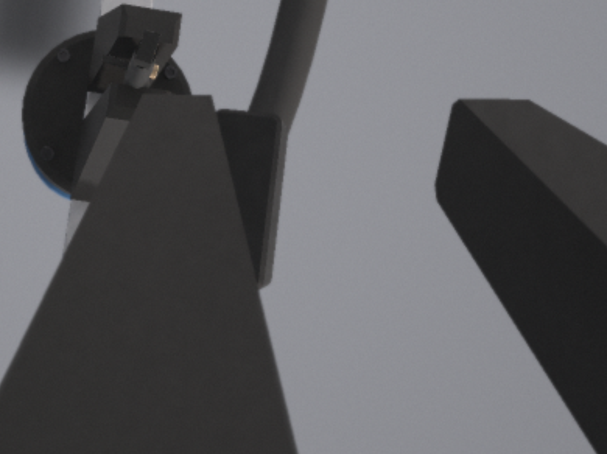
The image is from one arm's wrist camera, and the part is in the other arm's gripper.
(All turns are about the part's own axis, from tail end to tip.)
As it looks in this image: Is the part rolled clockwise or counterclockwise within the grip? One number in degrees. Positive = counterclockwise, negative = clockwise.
-10
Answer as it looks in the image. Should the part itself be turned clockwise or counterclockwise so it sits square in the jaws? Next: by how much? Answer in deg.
10 degrees counterclockwise
